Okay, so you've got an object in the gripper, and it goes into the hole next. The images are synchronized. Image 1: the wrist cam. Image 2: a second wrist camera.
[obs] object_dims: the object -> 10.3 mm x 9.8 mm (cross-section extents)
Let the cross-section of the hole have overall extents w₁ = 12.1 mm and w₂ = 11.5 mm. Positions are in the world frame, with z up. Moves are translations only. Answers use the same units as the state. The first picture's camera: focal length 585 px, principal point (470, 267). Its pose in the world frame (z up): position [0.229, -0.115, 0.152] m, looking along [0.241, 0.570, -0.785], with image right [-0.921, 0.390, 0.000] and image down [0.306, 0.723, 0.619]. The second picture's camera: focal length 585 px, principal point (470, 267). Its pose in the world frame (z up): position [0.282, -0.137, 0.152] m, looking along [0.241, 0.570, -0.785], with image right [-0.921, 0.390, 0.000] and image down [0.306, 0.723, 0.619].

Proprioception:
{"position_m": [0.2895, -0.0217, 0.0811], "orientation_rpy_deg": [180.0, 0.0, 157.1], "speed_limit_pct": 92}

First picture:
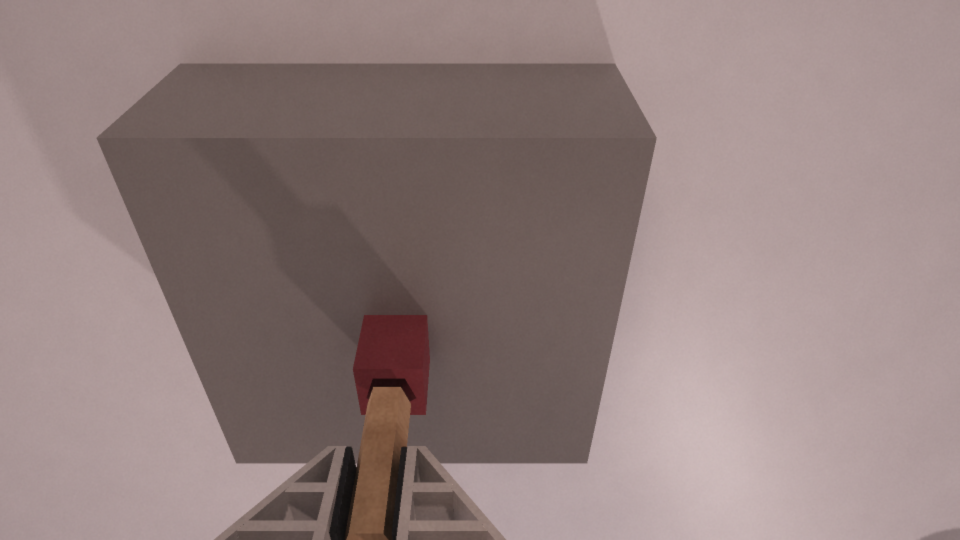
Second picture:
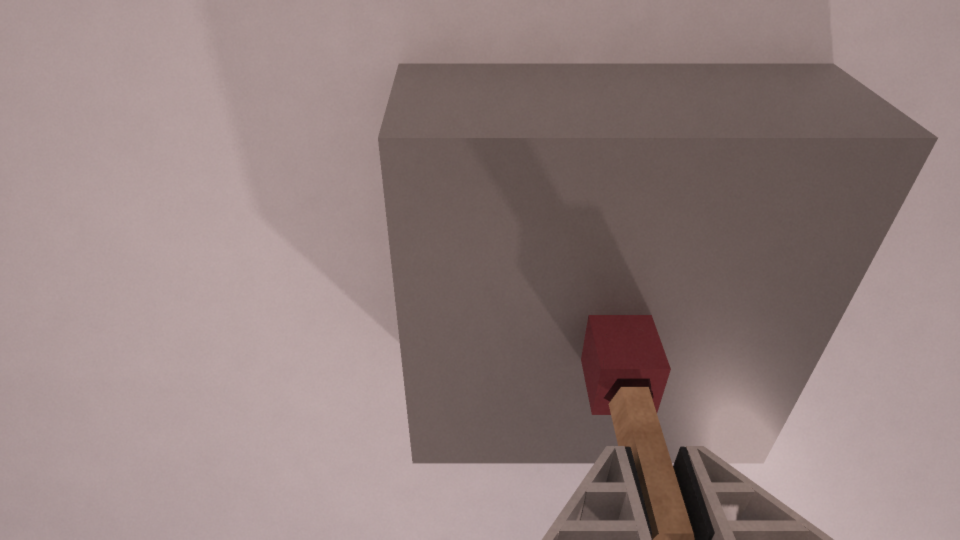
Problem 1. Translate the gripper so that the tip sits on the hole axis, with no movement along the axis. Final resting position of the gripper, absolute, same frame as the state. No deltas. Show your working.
Now at [0.2895, -0.0217, 0.0811]
Move by [0.0000, 0.0005, 0.0000]
x: 0.2895 + 0.0000 = 0.2895
y: -0.0217 + 0.0005 = -0.0212
z: 0.0811 + 0.0000 = 0.0811
=> [0.2895, -0.0212, 0.0811]
